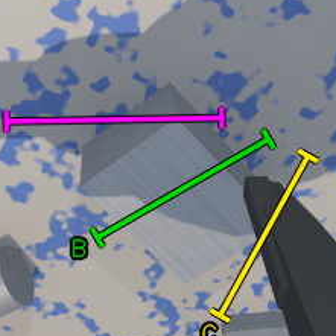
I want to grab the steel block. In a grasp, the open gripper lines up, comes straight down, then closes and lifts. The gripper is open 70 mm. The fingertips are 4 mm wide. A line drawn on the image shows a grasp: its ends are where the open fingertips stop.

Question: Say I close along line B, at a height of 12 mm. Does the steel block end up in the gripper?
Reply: Yes
